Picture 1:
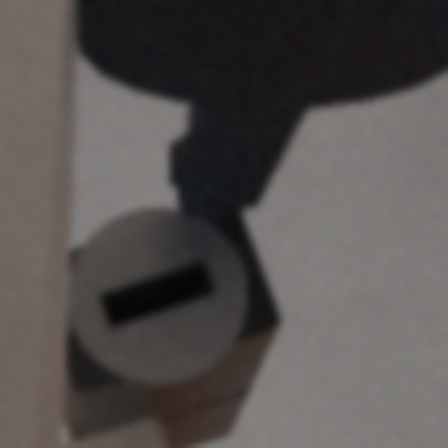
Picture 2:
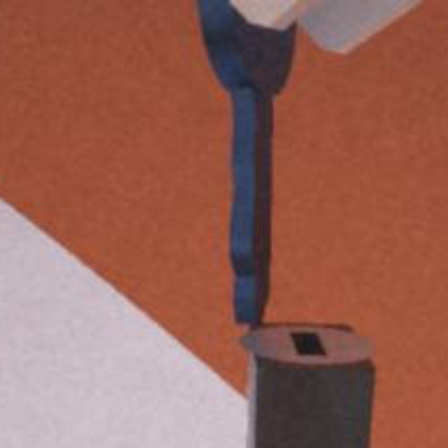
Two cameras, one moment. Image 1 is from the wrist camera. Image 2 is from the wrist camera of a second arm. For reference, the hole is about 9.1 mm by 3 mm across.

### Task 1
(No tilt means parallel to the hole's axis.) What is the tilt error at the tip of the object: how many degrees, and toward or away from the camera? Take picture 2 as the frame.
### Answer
5° toward the camera
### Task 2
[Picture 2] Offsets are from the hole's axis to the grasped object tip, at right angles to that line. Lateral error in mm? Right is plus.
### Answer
-6.3 mm
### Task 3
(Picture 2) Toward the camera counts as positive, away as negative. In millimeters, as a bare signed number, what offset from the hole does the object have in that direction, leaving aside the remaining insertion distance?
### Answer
-5.1
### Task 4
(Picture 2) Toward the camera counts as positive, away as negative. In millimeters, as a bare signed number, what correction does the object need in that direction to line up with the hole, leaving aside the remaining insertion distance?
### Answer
5.1
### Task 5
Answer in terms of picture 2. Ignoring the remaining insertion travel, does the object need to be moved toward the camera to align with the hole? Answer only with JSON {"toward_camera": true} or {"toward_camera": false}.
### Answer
{"toward_camera": true}
